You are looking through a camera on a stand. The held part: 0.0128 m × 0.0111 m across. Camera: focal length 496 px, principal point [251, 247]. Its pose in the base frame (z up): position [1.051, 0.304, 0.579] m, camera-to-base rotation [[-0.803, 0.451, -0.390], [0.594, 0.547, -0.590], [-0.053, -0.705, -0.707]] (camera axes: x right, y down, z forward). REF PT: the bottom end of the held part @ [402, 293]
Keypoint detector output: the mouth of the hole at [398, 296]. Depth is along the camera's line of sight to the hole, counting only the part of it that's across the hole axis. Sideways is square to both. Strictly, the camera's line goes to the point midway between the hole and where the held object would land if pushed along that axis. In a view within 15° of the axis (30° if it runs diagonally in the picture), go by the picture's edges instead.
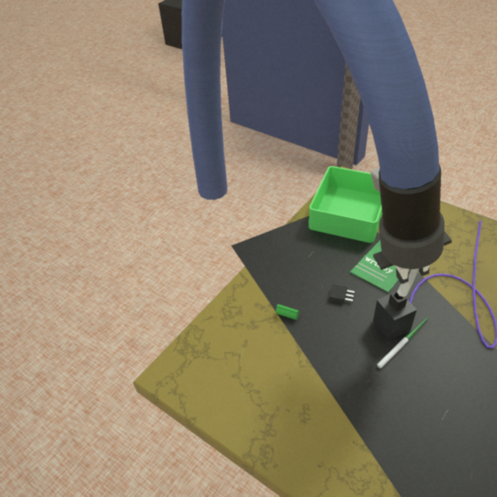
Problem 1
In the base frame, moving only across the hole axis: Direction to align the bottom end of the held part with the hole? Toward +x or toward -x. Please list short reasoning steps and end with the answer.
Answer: Move to the right ≈ -3.0 mm, along [-0.52, 0.85, 0.00]
Move further from the camera ≈ 5.4 mm, along [-0.85, -0.52, 0.00]
x: -3.0 × -0.52 + 5.4 × -0.85 = -3.0 mm
Answer: -x
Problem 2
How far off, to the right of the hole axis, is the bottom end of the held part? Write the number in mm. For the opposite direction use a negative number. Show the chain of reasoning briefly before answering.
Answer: Tip at [402, 293], hole at [398, 296]
Gap along the axis ≈ 12.7 mm
Pushed straight in, it lands at [400, 299]
Its miss has a component of 2.4 px to the right
Scale that way ≈ 0.8 px/mm
Offset = 2.4 / 0.8 = 3.0 mm
Answer: +3.0
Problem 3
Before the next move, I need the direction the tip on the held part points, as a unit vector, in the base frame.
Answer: [0.20, -0.04, -0.98]
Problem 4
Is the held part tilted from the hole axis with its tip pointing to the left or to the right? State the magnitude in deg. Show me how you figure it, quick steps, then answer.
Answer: Tip at [402, 293]
30 mm back along its center line: [409, 276]
If it were straight, that would be at [406, 277]
The difference has a component of 3.5 px to the right
At about 0.85 px/mm, that's 3.5 / 0.85 = 4.1 mm
Its upper end leans asin(4.1 / 30) = 8° that way, so its tip points to the left
Answer: 8 deg left
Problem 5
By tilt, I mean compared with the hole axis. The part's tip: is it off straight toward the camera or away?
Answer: Toward, by 9°.
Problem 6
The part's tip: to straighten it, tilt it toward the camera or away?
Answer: Away, by 9°.
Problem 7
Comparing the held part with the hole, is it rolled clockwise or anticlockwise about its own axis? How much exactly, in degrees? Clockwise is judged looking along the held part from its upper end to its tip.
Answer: Hard to tell from this view: somewhere between 17 deg clockwise and 15 deg anticlockwise. A closer look or another angle would help.
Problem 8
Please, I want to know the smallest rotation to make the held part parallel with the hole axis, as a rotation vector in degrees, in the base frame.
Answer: [2, 11, 0]
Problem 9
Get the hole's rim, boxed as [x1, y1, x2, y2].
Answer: [393, 292, 404, 299]
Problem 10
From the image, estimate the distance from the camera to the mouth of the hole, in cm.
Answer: 68.0 cm
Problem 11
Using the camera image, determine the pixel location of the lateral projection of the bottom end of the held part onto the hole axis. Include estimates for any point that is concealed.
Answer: [400, 289]
